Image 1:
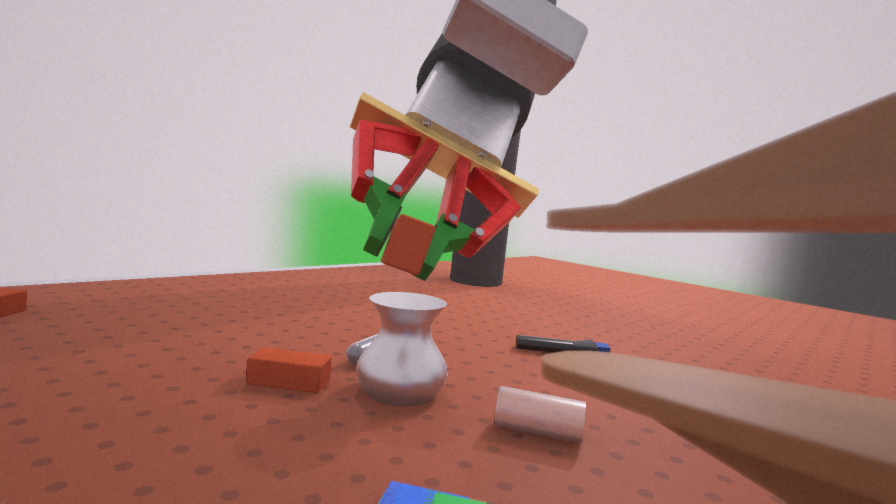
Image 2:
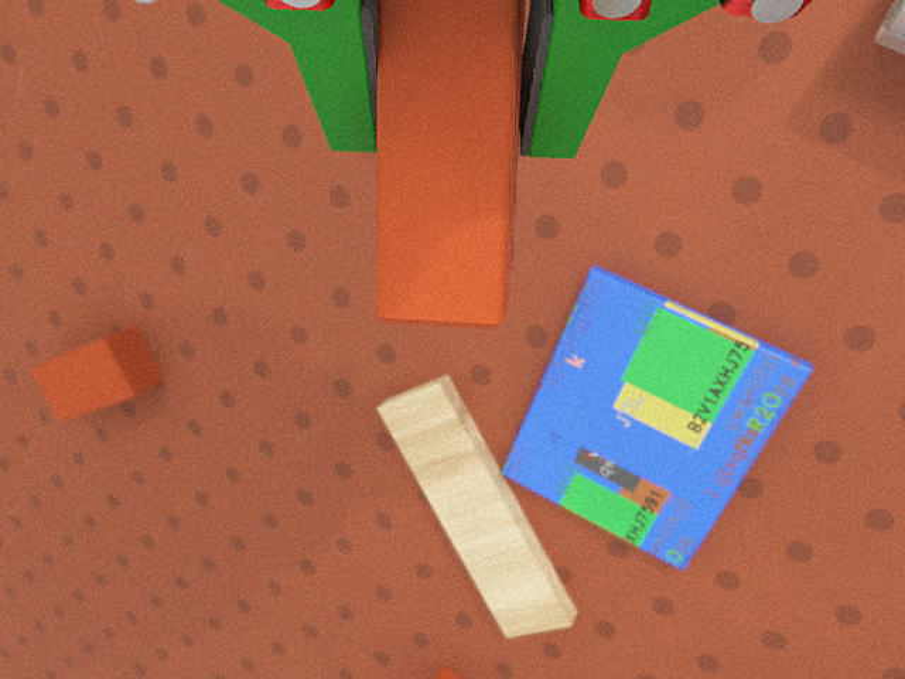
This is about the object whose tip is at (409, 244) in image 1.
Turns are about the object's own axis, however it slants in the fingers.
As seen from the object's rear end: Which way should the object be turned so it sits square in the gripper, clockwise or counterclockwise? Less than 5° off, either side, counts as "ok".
Counterclockwise
